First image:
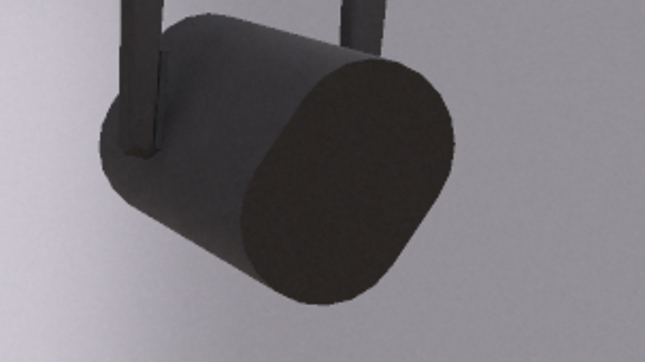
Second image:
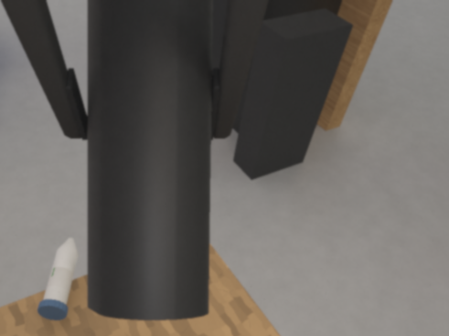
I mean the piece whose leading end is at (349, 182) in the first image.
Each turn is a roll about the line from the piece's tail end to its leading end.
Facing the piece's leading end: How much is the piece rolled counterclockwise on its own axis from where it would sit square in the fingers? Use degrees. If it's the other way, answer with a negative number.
-23
